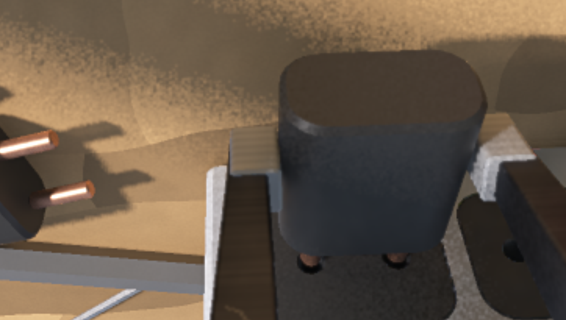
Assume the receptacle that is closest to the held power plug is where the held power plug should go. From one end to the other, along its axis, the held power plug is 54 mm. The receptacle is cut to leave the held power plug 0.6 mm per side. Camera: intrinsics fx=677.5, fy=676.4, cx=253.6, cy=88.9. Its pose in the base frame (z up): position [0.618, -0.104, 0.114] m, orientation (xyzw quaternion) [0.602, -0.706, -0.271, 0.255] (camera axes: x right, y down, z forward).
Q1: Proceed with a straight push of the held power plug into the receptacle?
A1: Yes. It's lined up and straight, so slide it straight in.
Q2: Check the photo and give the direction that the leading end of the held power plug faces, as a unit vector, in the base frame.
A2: [-0.99, 0.12, -0.04]
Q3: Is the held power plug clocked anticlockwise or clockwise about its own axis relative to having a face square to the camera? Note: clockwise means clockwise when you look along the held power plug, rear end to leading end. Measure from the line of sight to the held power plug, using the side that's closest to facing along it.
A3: anticlockwise
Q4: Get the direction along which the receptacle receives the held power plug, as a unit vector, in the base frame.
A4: [-1.00, 0.10, 0.00]
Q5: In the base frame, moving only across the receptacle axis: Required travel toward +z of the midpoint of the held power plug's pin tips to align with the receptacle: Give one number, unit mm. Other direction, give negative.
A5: 0.5
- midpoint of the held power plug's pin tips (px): (353, 256)
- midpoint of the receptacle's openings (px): (353, 259)
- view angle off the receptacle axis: 32 degrees
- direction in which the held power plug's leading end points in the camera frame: [0.02, 0.70, 0.72]
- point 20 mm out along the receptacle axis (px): (359, 205)
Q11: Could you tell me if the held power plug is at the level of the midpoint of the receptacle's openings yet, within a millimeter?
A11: yes
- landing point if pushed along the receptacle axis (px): (353, 257)
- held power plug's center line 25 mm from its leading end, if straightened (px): (360, 186)
